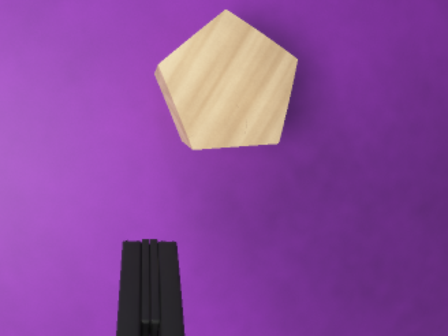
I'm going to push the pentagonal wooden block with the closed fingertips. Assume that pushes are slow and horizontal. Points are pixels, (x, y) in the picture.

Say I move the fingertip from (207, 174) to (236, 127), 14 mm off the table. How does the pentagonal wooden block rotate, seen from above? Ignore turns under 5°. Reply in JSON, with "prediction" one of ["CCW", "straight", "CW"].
{"prediction": "CCW"}
